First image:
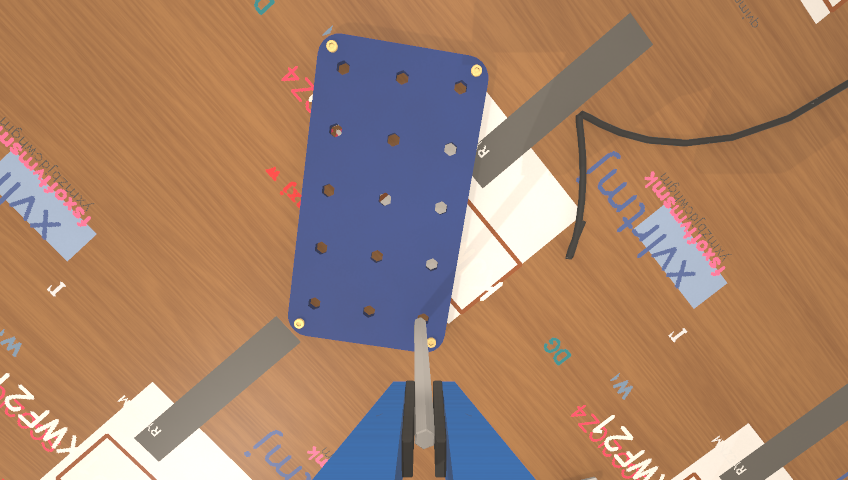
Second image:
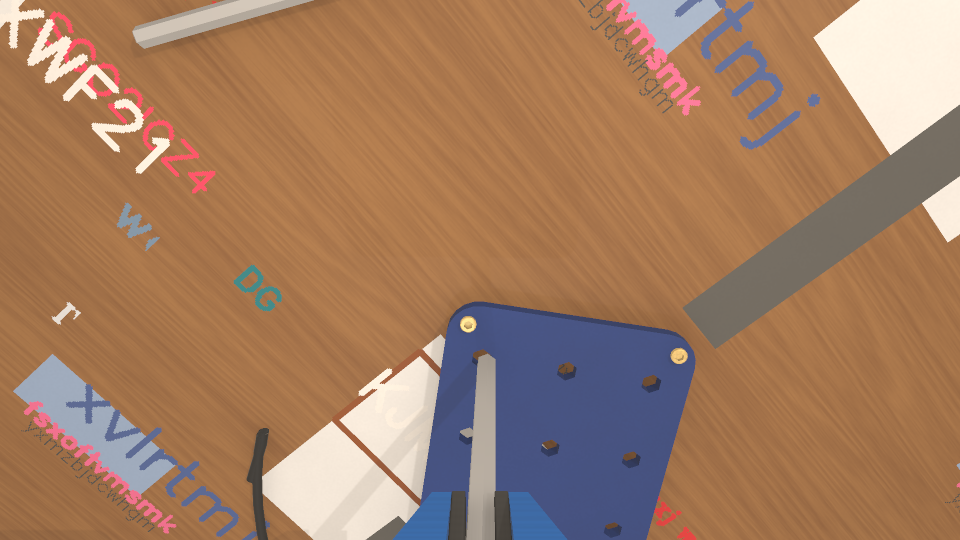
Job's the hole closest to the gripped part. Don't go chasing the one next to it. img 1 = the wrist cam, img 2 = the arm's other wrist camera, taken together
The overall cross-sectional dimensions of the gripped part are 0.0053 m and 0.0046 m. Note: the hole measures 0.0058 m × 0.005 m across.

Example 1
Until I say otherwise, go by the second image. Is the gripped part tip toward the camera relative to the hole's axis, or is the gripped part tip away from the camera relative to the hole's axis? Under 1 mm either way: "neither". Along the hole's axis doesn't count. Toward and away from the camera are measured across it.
neither
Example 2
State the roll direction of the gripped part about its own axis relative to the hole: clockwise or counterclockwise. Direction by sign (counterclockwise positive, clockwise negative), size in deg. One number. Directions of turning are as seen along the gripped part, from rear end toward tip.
+1
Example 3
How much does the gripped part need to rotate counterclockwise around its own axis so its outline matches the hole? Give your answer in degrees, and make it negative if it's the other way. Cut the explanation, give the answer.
-1
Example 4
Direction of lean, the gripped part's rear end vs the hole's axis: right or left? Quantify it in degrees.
Left, 1°
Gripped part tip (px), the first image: (419, 322)
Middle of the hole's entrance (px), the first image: (423, 319)
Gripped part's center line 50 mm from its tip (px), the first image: (422, 380)
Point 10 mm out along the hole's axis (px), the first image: (423, 327)
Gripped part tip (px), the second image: (486, 362)
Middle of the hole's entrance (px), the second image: (481, 358)
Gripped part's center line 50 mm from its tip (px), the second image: (482, 473)
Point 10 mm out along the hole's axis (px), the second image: (481, 375)
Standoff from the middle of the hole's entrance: 3.1 mm
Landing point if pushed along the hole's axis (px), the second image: (486, 357)
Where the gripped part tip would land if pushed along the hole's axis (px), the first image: (419, 320)
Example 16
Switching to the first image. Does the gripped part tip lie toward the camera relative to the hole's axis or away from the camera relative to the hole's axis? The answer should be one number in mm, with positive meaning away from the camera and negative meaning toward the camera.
+0.4
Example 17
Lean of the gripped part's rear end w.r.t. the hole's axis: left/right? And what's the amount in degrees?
Right, 1°
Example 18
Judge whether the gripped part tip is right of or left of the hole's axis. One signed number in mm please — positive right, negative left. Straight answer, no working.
-1.4
